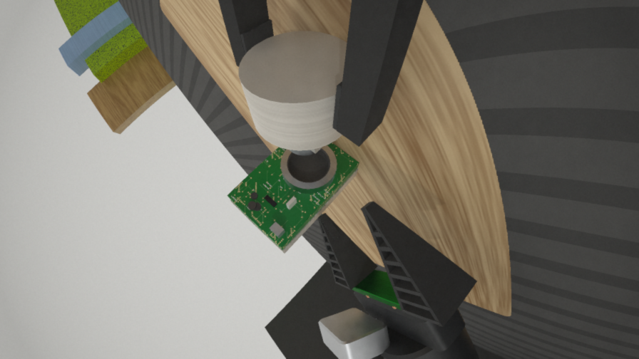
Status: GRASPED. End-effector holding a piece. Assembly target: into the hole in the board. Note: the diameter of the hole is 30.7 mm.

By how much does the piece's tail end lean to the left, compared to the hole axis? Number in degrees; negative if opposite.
1

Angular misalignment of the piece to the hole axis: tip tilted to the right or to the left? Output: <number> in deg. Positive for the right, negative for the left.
1

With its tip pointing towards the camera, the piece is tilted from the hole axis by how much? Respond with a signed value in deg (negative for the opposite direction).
1

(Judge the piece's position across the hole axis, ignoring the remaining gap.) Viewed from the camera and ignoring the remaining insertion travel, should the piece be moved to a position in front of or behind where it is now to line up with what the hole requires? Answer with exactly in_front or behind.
in_front

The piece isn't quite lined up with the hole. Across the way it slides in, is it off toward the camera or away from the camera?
away
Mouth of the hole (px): (308, 162)
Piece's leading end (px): (305, 139)
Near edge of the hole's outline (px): (309, 181)
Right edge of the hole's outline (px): (329, 162)
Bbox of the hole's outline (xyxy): [288, 145, 329, 181]
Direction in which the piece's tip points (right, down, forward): [0.00, 0.44, 0.90]
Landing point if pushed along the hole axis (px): (305, 157)
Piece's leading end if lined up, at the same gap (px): (308, 146)
